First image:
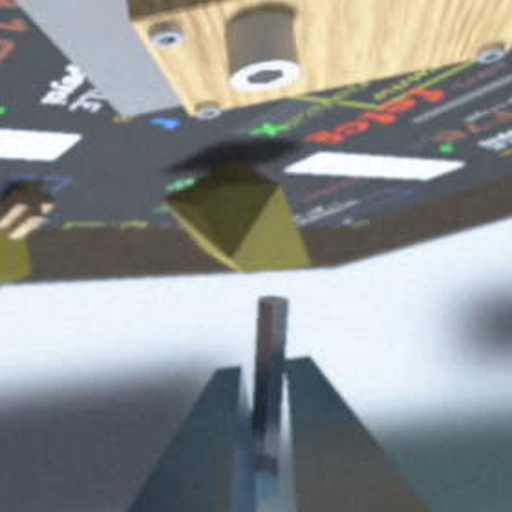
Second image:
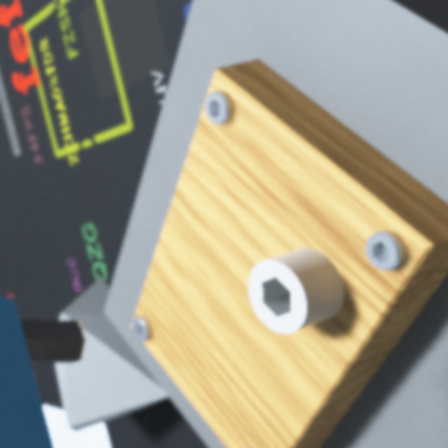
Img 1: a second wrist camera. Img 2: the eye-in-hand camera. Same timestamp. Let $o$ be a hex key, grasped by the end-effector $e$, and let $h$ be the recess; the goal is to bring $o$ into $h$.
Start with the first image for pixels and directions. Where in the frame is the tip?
[273, 297]
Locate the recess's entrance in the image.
[265, 76]
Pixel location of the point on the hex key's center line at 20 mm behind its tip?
[268, 390]
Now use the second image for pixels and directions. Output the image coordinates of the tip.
[76, 342]
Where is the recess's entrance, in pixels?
[276, 297]
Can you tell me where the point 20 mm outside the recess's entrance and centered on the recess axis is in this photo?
[190, 328]
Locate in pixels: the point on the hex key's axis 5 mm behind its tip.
[49, 341]
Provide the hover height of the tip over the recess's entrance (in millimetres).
43
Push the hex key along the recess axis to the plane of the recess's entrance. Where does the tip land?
[277, 271]
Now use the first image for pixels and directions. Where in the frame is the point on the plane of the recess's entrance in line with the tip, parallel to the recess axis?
[243, 85]
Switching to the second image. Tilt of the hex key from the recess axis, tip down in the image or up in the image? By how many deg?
18° down
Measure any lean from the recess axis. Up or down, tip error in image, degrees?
Down 18°
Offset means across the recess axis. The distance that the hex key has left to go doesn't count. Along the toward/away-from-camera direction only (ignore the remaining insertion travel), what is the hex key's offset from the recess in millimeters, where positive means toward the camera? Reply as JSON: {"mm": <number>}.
{"mm": 3}
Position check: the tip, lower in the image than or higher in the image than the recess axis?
higher
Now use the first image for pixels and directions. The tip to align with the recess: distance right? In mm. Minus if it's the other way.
+5
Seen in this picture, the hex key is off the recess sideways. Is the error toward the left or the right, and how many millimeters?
Toward the left, 5 mm
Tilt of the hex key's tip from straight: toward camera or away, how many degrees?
Toward, 14°
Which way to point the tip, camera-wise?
Away from the camera.
